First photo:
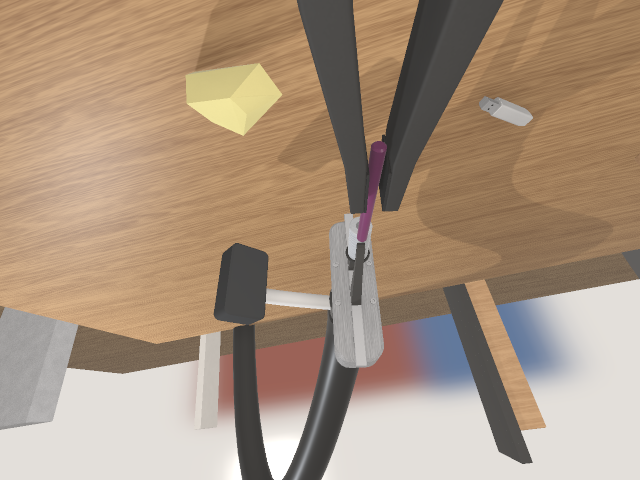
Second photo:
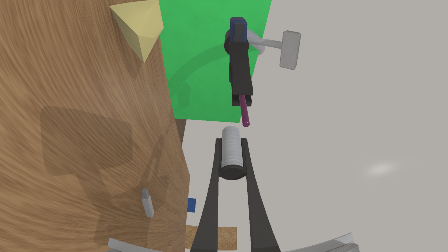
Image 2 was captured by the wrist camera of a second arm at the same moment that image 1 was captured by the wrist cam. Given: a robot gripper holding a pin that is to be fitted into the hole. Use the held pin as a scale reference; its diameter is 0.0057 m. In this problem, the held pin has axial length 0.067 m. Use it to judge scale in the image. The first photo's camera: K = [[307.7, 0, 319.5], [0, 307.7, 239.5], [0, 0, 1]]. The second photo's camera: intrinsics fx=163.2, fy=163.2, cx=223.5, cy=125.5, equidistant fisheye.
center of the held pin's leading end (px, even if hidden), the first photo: (361, 238)
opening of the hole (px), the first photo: (360, 225)
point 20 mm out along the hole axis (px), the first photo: (363, 205)
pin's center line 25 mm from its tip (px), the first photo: (366, 212)
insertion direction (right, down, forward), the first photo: [0.05, 0.49, 0.87]
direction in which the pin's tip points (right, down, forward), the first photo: [0.03, 0.49, 0.87]
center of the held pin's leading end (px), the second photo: (246, 125)
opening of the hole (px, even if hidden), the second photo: (231, 132)
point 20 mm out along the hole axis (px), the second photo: (230, 115)
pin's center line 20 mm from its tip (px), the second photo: (244, 109)
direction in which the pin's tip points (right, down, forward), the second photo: [-0.01, 0.67, -0.74]
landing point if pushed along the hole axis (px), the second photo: (247, 131)
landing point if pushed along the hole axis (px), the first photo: (361, 243)
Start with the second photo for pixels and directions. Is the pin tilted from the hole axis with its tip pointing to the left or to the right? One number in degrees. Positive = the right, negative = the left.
0
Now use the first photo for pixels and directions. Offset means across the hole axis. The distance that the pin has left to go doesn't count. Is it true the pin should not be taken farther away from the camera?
No
